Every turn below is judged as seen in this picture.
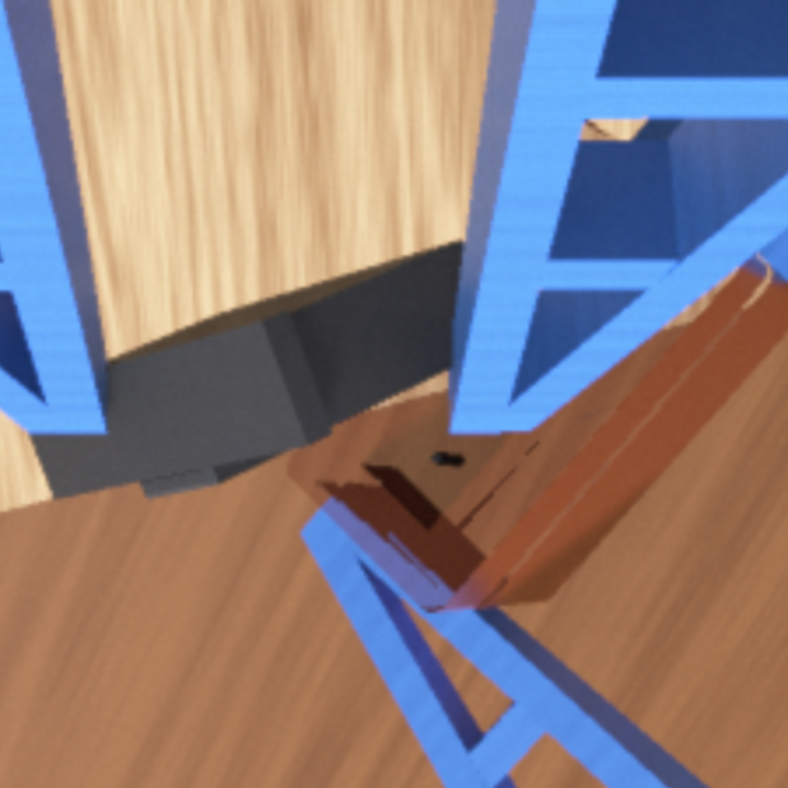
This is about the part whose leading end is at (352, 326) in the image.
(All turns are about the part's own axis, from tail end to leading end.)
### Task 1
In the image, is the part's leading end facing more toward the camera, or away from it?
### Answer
away

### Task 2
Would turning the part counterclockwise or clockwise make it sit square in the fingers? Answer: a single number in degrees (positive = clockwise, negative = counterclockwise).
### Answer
29
